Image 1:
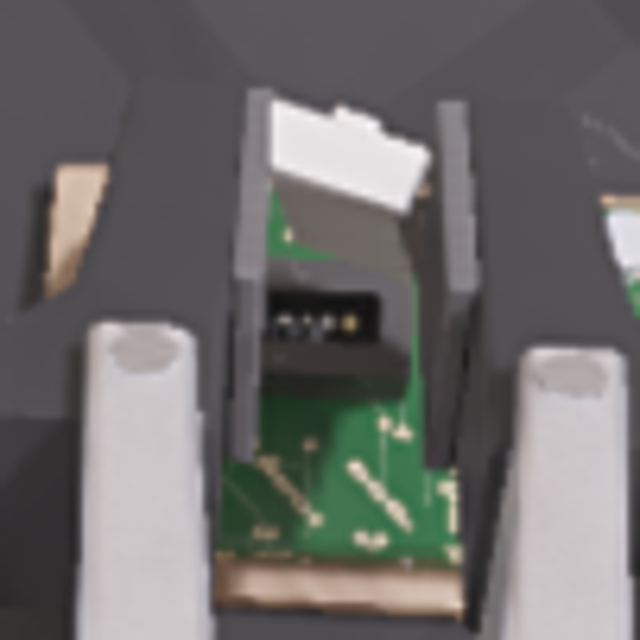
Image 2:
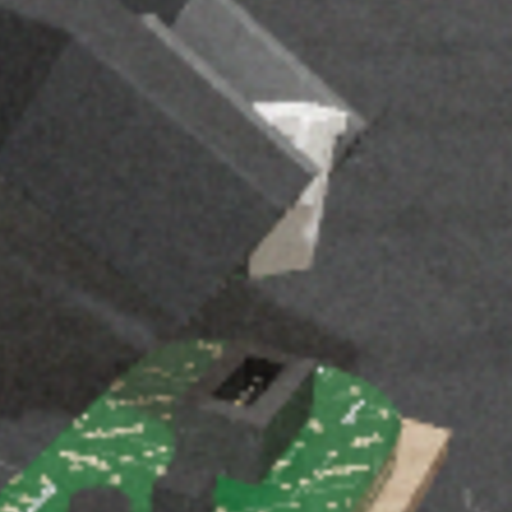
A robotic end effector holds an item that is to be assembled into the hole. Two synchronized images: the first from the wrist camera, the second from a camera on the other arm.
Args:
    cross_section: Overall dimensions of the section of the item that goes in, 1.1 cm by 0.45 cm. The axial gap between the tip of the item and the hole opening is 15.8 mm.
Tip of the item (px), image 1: (362, 240)
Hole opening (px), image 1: (318, 316)
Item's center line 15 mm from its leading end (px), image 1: (341, 167)
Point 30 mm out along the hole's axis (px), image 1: (335, 188)
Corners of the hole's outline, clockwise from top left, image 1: (255, 286), (382, 293), (381, 345), (252, 338)
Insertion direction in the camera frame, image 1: [-0.03, 0.40, 0.92]
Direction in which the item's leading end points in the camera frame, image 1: [0.14, 0.41, 0.90]
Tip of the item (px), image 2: (264, 268)
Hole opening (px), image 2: (249, 380)
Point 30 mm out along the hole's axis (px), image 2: (275, 133)
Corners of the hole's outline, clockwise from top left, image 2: (248, 354), (287, 365), (250, 408), (209, 396)
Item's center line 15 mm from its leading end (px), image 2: (288, 132)
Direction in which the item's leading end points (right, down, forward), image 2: [-0.15, 0.91, 0.39]
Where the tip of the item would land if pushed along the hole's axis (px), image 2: (251, 394)
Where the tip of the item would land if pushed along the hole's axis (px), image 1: (351, 302)

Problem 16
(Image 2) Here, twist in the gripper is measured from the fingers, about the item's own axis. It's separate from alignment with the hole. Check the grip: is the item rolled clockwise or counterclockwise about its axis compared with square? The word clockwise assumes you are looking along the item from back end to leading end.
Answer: Clockwise

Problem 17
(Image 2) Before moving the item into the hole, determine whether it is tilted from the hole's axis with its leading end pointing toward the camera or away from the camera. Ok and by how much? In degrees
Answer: Toward, 9 deg

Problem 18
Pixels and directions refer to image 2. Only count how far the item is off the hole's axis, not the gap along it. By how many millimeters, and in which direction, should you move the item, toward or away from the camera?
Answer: 3.2 mm away from the camera

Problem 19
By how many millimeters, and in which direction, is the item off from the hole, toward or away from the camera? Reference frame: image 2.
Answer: 3.2 mm toward the camera

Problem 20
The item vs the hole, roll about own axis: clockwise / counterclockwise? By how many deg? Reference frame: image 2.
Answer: Clockwise, 20 deg

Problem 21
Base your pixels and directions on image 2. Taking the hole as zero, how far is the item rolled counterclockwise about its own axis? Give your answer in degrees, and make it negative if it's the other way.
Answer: -20

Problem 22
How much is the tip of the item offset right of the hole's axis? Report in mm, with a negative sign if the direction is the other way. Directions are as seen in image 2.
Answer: 0.4
